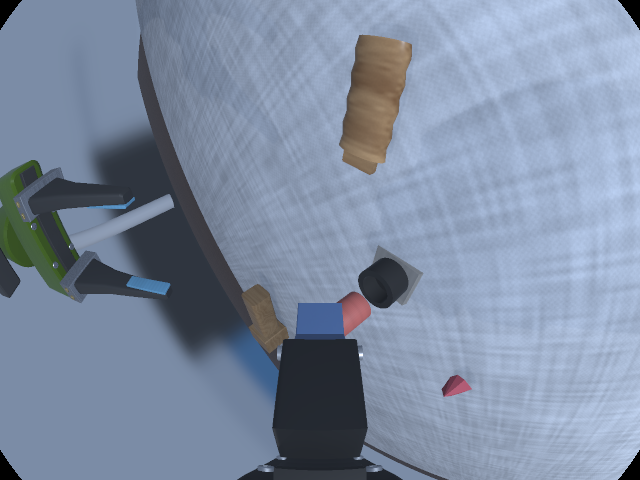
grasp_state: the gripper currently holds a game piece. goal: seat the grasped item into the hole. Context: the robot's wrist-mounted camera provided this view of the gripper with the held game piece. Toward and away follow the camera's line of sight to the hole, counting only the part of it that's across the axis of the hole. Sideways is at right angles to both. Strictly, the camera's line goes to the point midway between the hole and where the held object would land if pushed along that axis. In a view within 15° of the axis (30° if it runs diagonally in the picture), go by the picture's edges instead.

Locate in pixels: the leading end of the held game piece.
(360, 303)
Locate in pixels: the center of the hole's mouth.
(374, 290)
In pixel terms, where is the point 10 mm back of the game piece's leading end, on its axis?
(344, 316)
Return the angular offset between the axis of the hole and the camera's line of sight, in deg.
54
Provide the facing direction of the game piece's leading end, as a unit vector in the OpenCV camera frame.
[0.77, -0.42, 0.48]
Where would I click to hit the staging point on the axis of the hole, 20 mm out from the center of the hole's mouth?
(344, 313)
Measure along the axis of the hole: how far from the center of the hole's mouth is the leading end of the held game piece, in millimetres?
9 mm
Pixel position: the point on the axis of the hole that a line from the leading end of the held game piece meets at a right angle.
(362, 300)
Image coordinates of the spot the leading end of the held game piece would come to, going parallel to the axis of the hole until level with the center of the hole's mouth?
(372, 294)
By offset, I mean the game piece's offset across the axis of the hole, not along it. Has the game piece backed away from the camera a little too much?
Yes
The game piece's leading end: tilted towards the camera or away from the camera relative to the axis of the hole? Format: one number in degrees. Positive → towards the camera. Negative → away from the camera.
3
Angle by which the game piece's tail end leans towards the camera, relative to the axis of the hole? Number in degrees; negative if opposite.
-3
